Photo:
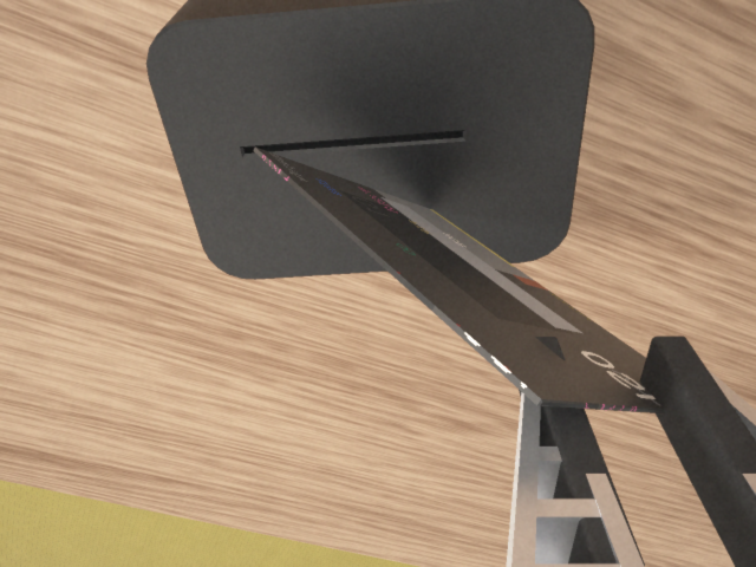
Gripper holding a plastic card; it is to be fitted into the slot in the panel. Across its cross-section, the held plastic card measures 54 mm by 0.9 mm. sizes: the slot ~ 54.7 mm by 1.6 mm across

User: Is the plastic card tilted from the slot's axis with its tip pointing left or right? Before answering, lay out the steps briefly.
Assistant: Tip at [353, 183]
50 mm back along its center line: [487, 285]
If it were straight, that would be at [343, 327]
The difference has a component of 141.5 px right
At about 5.61 px/mm, that's 141.5 / 5.61 = 25.2 mm
Its rear end leans asin(25.2 / 50) = 30° that way, so its tip points left
Final answer: left

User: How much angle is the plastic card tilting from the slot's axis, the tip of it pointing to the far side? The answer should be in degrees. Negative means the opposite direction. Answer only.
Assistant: 8

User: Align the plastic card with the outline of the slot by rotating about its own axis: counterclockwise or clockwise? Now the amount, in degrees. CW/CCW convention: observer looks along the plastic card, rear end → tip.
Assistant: 36° counterclockwise

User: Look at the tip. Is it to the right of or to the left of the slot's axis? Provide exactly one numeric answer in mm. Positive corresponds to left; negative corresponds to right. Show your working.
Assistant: Tip at [353, 183], slot at [352, 143]
Gap along the axis ≈ 11.6 mm
Pushed straight in, it lands at [354, 160]
Its miss has a component of 3.8 px right
Scale that way ≈ 4.0 px/mm
Offset = 3.8 / 4.0 = 1.0 mm
Final answer: -1.0

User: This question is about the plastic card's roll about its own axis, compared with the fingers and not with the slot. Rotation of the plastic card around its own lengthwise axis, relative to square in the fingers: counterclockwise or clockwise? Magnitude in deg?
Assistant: 31° clockwise

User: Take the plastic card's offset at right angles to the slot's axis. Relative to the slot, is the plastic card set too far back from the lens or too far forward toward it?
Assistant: Too far back from the lens, 4.4 mm.

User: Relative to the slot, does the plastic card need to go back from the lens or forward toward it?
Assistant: Forward toward the lens, 4.4 mm.
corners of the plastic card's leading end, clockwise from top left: [260, 148], [428, 208], [427, 211], [258, 152]
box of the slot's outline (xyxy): [245, 132, 460, 154]
